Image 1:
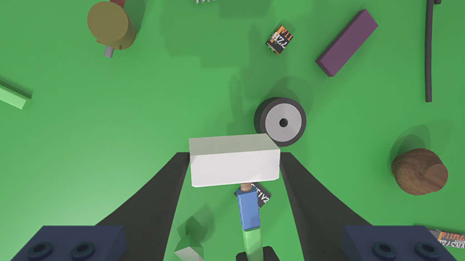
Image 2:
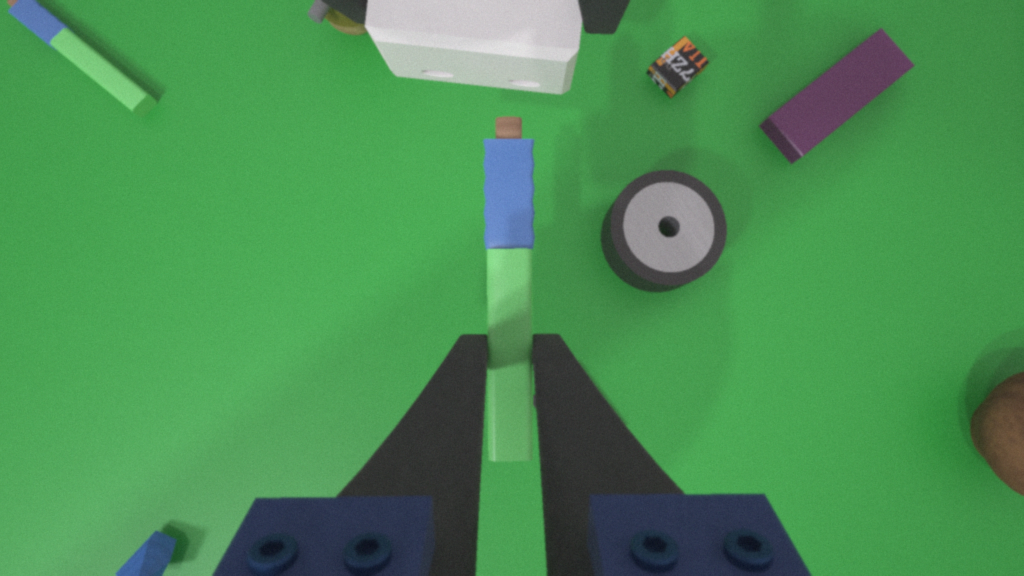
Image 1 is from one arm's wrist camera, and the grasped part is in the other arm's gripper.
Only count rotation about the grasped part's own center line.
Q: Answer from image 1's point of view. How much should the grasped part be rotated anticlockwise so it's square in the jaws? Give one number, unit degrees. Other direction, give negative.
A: 0.0

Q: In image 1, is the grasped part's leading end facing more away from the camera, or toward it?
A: toward
